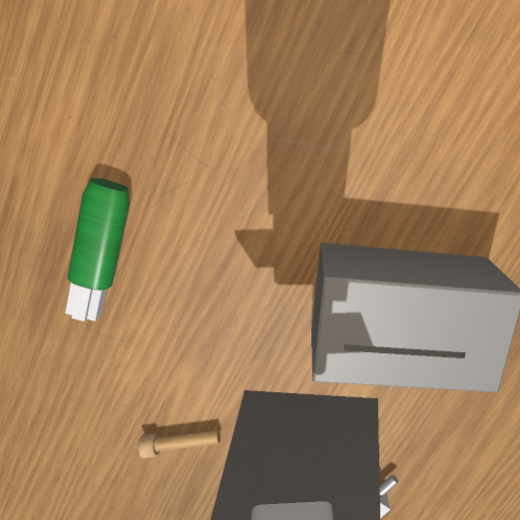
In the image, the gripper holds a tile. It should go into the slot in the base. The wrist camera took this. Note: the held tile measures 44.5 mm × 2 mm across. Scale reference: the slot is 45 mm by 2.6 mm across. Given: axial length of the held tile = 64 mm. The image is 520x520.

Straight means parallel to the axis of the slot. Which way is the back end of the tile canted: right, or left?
It's canted left.
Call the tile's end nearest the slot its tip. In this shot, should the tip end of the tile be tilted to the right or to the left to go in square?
It should be tilted to the left.
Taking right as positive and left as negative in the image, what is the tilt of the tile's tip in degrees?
9°
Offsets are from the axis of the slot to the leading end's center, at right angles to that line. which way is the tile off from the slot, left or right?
left
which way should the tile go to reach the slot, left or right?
right
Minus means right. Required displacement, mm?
-35 mm
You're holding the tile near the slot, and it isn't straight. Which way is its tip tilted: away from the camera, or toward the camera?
toward
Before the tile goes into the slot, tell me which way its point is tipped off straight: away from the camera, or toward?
Toward
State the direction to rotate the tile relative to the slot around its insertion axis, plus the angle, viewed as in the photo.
clockwise, 5°
